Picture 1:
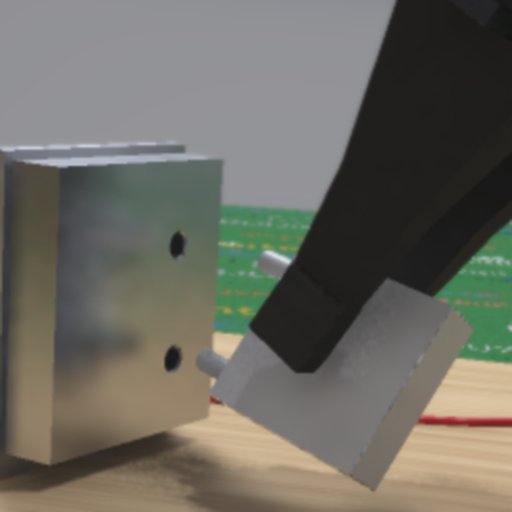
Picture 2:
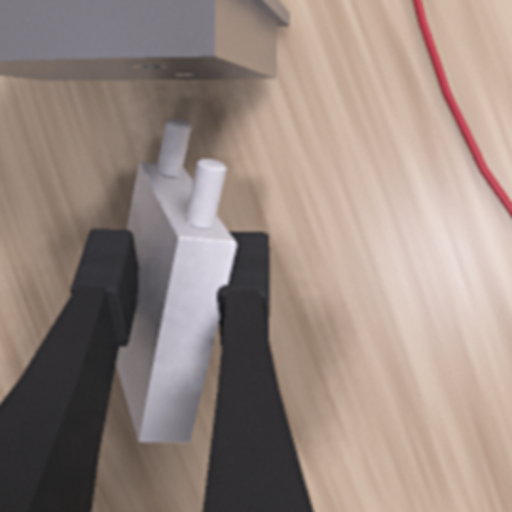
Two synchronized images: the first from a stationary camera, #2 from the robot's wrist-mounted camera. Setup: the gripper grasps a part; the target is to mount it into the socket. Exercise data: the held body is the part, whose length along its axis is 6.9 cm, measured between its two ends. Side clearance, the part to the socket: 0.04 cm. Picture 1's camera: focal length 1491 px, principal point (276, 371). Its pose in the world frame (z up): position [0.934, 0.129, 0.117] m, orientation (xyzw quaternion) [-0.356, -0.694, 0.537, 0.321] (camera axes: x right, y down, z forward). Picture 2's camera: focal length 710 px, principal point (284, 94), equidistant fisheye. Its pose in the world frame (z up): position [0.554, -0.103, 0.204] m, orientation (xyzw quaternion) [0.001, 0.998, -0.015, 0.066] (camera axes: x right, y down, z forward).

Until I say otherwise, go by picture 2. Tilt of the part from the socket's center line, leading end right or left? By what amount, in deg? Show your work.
Leading end at (194, 140)
50 mm back along its center line: (156, 326)
If it were straight, that would be at (197, 347)
The difference has a component of 40.8 px left
At about 4.03 px/mm, that's 40.8 / 4.03 = 10.1 mm
Its rear end leans asin(10.1 / 50) = 12° that way, so its leading end points right
Answer: 12° right

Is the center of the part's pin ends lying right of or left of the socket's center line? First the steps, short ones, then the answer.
Leading end at (194, 140), socket at (173, 71)
Gap along the axis ≈ 16.2 mm
Pushed straight in, it lands at (194, 71)
Its miss has a component of 21.4 px right
Scale that way ≈ 4.26 px/mm
Offset = 21.4 / 4.26 = 5.0 mm
Answer: Right

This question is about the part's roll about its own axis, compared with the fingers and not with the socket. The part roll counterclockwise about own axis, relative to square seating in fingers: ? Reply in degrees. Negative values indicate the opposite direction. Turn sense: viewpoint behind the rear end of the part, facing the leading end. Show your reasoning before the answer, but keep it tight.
Across its leading end, its midline runs from (181, 139) to (206, 142)
Square in the fingers, that would run from (181, 137) to (207, 143)
So it's rolled about 21° clockwise
Answer: -21

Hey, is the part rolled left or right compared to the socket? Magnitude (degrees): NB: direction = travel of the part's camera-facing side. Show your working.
Across its leading end, its midline runs from (181, 139) to (206, 142)
Matched to the socket, that would run from (182, 137) to (206, 144)
So it's rolled about 30° right
Answer: 30° right

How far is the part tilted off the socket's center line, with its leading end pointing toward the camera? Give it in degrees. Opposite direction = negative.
13

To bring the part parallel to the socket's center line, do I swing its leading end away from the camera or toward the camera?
Away
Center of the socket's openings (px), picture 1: (176, 302)
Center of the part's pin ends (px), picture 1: (234, 309)
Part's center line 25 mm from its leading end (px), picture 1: (294, 340)
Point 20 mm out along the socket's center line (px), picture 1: (235, 313)
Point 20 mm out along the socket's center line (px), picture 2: (172, 156)
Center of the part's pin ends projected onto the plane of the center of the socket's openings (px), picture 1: (186, 301)

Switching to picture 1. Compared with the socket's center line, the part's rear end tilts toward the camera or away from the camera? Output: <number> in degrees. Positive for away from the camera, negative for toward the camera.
-13

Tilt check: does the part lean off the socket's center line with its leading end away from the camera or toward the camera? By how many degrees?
13° away
